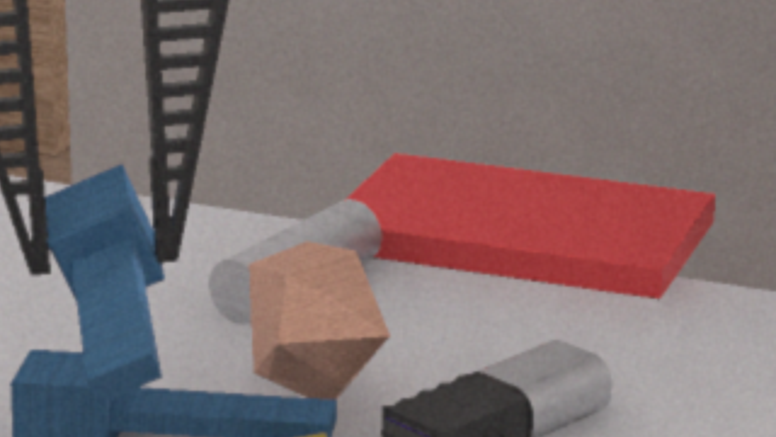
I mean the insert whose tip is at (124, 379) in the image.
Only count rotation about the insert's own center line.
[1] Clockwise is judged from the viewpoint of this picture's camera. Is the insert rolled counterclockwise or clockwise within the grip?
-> counterclockwise

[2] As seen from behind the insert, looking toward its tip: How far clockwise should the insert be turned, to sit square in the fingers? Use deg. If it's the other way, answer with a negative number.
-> -21.8

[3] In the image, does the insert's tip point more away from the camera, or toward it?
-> toward

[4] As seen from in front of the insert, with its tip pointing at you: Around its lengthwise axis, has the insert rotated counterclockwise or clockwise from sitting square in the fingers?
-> counterclockwise
